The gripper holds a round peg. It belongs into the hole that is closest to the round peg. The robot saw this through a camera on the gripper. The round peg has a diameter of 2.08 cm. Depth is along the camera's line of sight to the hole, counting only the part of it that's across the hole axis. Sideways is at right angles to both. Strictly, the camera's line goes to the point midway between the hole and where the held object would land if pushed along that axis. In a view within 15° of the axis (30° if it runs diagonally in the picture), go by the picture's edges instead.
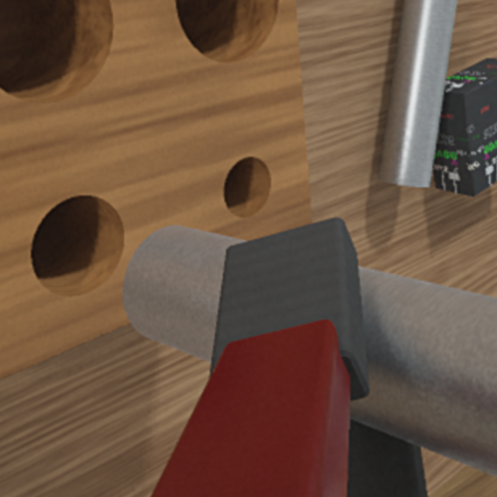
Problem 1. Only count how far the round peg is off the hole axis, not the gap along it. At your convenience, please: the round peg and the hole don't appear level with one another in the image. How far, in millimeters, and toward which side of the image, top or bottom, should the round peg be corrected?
Toward the bottom, 1 mm

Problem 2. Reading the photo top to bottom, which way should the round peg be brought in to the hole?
Toward the bottom

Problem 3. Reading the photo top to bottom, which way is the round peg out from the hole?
Toward the top

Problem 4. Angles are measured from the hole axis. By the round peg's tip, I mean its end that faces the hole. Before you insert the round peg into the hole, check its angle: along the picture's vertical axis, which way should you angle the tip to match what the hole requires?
Up

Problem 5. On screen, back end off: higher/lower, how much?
Higher, 5.6°

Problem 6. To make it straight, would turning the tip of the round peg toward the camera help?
No

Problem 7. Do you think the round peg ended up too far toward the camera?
No

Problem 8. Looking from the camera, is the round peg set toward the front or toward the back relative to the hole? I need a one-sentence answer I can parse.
It is set toward the back.
